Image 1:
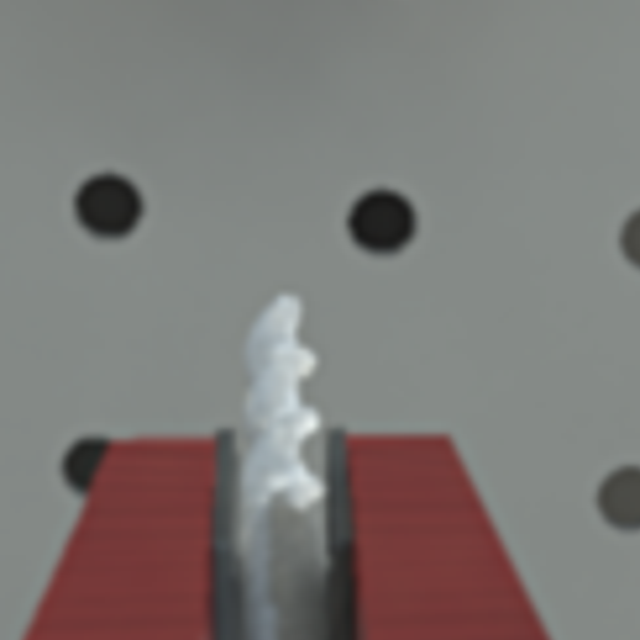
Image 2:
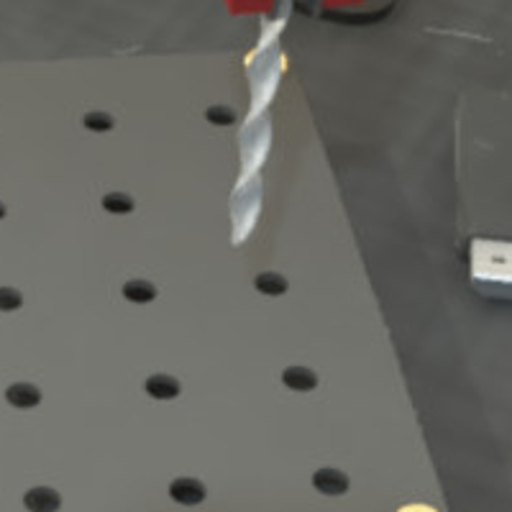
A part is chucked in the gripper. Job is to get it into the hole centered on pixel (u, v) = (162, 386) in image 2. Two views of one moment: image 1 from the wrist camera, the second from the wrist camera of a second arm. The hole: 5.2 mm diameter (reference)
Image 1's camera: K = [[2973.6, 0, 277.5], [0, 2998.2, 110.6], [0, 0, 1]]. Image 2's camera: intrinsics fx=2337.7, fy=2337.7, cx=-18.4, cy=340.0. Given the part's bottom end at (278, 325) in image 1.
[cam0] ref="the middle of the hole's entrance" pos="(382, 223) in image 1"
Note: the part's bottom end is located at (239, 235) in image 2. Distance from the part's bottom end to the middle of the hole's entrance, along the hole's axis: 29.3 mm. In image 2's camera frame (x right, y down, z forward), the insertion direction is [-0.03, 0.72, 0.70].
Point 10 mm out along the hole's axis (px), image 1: (387, 261)
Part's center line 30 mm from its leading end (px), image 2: (265, 57)
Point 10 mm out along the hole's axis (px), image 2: (168, 336)
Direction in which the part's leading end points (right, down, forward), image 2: [-0.03, 0.72, 0.70]
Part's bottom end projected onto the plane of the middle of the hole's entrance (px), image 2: (217, 388)
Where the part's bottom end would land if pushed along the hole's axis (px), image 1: (276, 204)
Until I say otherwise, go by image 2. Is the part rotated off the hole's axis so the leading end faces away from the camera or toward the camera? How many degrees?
0°
